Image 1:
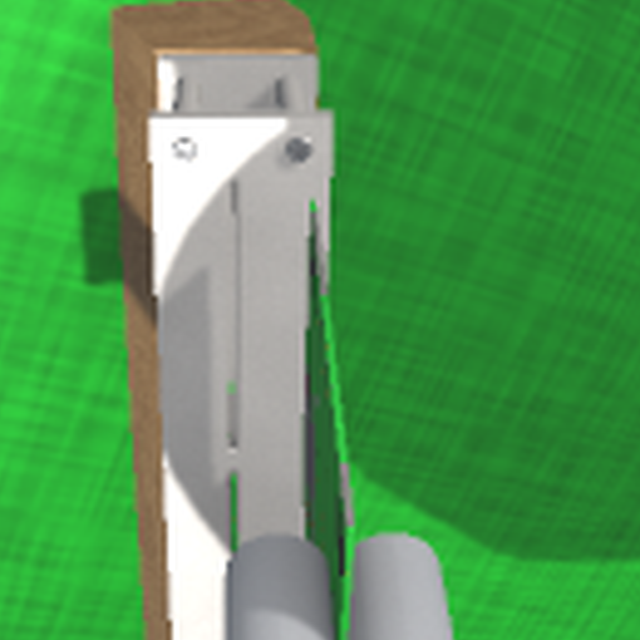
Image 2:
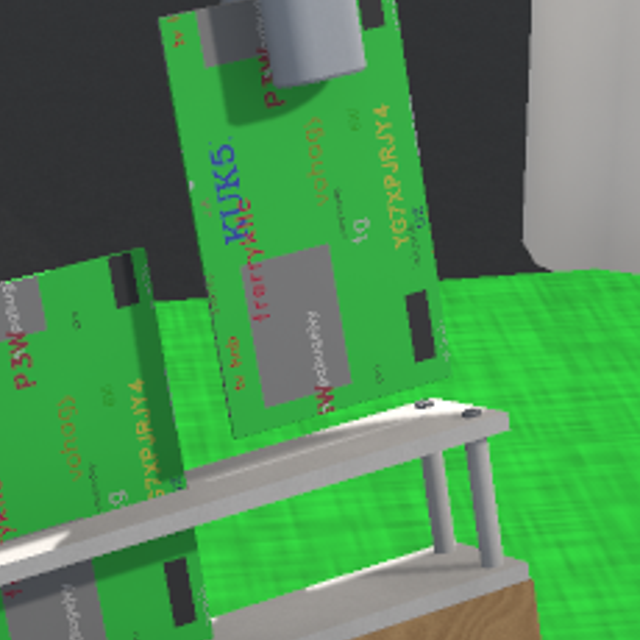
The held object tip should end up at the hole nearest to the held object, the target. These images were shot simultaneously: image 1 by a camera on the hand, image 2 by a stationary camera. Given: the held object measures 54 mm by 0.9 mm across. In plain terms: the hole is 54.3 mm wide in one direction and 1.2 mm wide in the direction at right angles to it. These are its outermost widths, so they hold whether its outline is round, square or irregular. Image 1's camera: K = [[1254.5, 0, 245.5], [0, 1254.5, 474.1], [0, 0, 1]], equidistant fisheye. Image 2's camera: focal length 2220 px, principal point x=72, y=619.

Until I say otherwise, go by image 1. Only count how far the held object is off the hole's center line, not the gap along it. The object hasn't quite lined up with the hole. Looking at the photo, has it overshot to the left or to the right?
It has overshot to the right.
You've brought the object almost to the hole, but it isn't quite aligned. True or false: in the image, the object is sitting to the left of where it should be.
False
